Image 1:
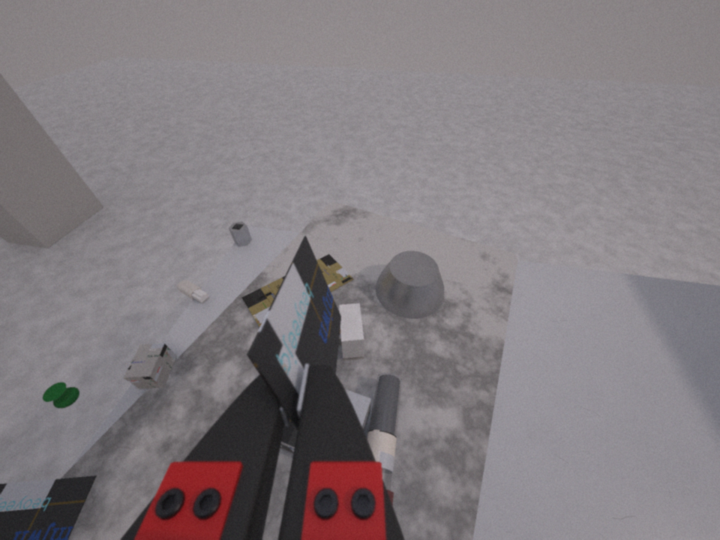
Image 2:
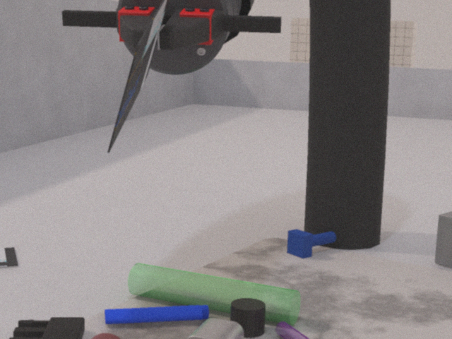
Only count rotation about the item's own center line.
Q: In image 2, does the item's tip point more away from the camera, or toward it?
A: Toward
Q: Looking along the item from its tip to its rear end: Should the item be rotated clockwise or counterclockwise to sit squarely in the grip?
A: Counterclockwise
